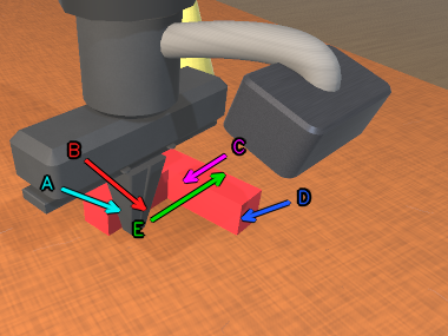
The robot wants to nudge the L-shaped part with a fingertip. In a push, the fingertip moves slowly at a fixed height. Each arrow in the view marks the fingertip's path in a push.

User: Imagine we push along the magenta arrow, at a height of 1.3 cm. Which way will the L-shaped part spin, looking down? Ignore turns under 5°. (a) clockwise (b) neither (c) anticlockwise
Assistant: b
